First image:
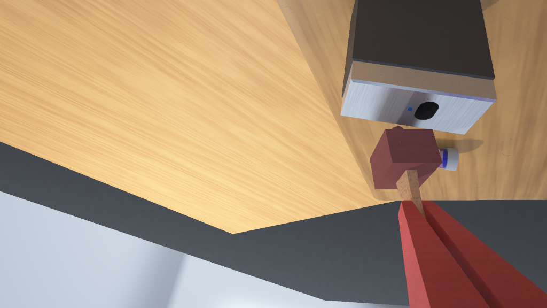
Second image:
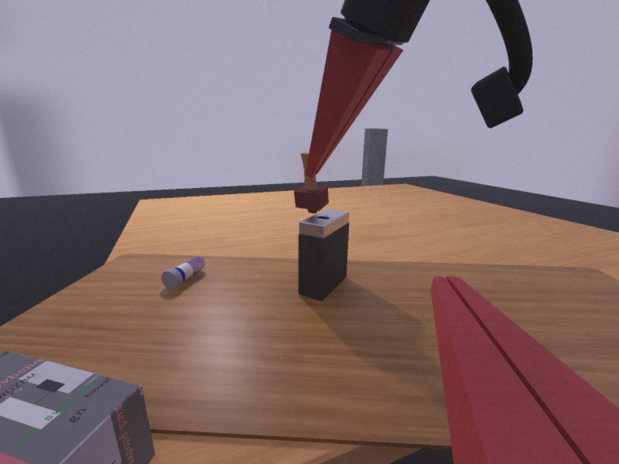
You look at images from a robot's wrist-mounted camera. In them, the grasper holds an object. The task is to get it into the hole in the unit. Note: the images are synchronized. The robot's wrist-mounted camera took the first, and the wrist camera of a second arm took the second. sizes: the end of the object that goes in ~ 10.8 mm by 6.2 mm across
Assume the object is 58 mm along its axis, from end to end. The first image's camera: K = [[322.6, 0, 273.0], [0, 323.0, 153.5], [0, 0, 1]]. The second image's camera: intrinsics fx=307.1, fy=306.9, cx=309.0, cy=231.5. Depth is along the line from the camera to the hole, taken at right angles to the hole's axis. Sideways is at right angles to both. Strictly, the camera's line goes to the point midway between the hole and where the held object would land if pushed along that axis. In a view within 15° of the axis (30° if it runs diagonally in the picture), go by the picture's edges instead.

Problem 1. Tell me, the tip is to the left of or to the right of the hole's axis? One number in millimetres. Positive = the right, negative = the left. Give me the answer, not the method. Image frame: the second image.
-10.2
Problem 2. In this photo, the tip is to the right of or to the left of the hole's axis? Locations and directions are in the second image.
Left
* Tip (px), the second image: (312, 212)
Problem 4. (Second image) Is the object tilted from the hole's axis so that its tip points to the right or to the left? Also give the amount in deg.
Right, 5 degrees
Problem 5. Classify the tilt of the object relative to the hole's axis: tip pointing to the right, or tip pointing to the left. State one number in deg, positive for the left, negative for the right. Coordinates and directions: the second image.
-5
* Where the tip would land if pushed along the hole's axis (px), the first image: (395, 128)
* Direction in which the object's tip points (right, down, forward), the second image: [0.08, 0.88, 0.47]
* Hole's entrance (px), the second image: (323, 217)
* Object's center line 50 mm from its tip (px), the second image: (308, 161)
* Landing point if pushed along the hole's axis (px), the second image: (312, 213)
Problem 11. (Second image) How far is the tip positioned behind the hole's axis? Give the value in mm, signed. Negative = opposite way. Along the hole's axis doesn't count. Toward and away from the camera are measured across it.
14.3
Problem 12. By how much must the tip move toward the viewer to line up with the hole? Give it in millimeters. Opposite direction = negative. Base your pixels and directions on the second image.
14.3
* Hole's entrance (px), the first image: (426, 111)
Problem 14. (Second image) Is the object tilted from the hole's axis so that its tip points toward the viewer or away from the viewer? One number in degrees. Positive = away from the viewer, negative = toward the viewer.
10
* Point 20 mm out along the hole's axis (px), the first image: (427, 150)
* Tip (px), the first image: (395, 131)
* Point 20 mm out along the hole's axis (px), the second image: (323, 196)
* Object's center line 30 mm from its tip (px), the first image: (408, 189)
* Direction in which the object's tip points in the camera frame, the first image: [0.00, -0.86, 0.51]
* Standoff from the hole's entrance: 1.5 mm
